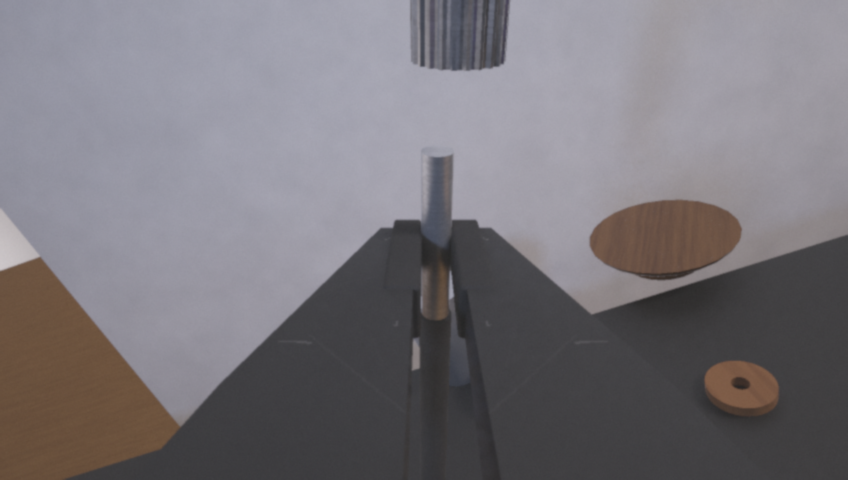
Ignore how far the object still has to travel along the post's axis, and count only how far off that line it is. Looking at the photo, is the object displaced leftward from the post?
No
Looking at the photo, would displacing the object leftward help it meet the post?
Yes
